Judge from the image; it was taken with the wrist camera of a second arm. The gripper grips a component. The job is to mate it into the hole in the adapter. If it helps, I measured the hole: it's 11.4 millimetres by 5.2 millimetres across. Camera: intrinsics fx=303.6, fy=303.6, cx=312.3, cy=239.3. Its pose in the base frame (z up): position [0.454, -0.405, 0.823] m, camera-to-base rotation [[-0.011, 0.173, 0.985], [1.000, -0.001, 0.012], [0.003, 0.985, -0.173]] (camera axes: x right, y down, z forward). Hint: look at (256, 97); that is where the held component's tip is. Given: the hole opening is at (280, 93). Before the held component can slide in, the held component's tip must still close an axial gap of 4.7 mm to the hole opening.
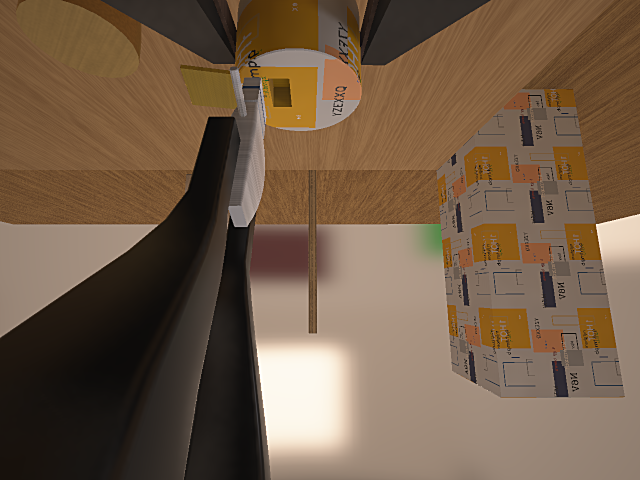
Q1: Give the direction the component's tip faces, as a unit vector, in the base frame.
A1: [0.40, -0.01, -0.92]
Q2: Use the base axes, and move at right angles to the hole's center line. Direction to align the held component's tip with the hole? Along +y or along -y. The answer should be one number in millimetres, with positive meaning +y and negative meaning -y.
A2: 5.4
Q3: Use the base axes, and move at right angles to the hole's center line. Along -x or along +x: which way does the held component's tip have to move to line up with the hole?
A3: +x
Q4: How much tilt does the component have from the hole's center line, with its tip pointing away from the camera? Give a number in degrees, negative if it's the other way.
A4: 23.5
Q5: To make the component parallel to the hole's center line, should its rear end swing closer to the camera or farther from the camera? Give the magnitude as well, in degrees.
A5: farther, 23.5°
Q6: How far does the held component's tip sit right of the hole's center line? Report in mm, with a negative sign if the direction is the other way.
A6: -6.1
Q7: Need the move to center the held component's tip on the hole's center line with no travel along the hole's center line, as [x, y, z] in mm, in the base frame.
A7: [5.2, 5.4, 0.0]
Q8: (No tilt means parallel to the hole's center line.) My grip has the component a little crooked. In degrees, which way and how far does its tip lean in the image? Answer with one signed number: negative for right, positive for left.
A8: -2.7°
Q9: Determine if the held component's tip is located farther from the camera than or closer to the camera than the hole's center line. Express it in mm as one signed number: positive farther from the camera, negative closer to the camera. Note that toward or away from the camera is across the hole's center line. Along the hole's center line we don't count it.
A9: -4.3
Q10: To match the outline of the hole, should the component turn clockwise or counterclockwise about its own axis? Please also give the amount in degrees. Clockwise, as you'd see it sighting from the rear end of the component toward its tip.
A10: 0.0°
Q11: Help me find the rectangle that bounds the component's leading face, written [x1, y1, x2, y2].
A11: [245, 77, 266, 114]
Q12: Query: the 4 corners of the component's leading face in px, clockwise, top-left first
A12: (245, 77), (261, 77), (266, 114), (251, 114)
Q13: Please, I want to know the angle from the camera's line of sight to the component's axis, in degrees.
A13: 32.3°
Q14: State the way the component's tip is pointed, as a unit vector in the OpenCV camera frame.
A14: [-0.02, -0.83, 0.55]
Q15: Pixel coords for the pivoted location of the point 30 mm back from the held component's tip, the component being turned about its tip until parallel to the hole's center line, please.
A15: (251, 217)
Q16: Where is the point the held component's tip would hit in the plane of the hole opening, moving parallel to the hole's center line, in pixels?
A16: (256, 79)
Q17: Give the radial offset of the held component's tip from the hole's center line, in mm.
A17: 7.5 mm
